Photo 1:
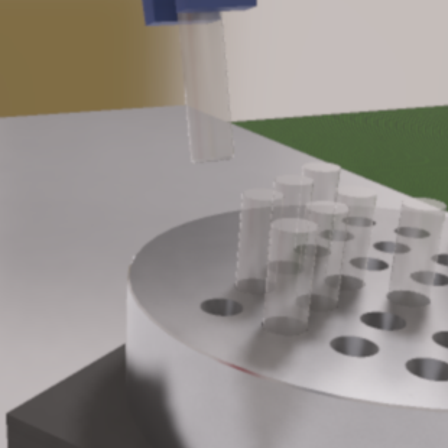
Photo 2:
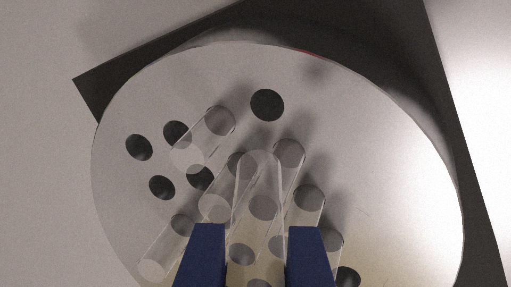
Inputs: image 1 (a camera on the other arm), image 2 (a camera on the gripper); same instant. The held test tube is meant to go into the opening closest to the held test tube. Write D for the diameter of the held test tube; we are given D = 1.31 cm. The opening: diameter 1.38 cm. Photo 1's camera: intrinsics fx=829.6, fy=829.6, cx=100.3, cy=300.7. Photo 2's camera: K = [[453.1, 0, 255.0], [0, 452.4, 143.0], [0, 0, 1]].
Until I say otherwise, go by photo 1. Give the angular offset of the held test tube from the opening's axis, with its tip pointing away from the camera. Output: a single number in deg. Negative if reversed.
-13.1
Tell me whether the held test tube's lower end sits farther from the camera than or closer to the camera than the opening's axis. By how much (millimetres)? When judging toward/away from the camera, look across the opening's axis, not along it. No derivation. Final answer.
Farther, 8 mm
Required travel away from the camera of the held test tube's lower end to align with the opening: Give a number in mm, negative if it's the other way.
-8
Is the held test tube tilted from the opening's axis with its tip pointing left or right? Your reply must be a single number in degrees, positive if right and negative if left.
8.5
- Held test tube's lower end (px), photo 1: (212, 161)
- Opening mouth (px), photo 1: (221, 307)
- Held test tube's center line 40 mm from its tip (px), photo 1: (200, 25)
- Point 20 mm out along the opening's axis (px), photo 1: (225, 247)
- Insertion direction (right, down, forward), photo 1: [0.00, 0.91, 0.40]
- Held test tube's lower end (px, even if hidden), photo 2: (259, 166)
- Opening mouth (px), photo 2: (267, 105)
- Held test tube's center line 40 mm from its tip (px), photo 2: (255, 260)
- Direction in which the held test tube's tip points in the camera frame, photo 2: [0.02, -0.47, 0.88]
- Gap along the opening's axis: 45 mm
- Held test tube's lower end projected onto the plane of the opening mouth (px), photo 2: (292, 109)
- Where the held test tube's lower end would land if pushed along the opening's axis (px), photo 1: (205, 295)
